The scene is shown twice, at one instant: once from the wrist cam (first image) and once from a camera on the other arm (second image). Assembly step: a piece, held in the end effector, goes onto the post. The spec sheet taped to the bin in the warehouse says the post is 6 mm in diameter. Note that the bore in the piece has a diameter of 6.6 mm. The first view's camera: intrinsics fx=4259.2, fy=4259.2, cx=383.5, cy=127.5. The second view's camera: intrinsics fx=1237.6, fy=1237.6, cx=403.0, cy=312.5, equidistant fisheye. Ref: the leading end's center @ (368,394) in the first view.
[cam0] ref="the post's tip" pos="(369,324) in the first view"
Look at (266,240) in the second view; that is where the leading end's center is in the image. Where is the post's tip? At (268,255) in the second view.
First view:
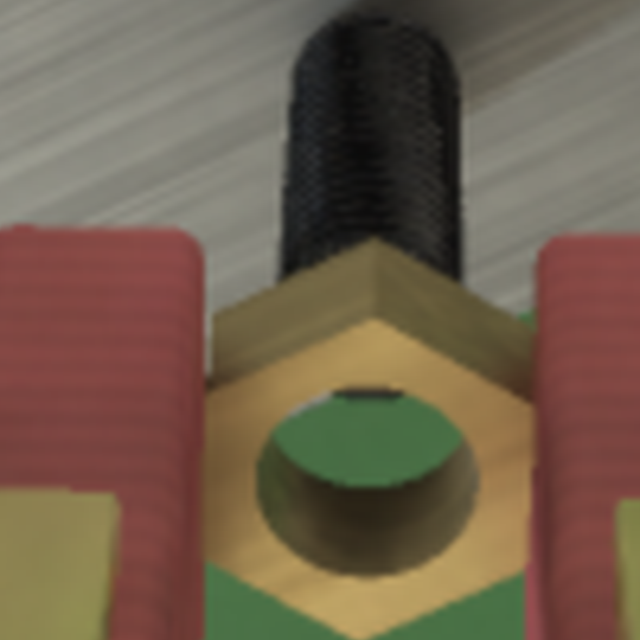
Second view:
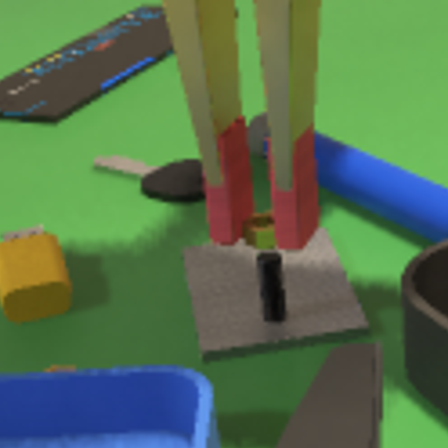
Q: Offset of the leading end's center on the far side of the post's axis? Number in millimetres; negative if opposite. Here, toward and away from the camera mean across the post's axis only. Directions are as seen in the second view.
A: -0.2
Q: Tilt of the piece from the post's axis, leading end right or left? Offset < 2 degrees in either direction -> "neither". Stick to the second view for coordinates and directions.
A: neither
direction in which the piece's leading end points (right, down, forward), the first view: [0.00, -0.45, 0.89]
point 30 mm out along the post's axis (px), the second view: (256,136)
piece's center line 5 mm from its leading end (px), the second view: (265,221)
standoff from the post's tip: 4.0 mm
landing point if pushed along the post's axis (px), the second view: (268,256)
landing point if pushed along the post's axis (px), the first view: (369,329)
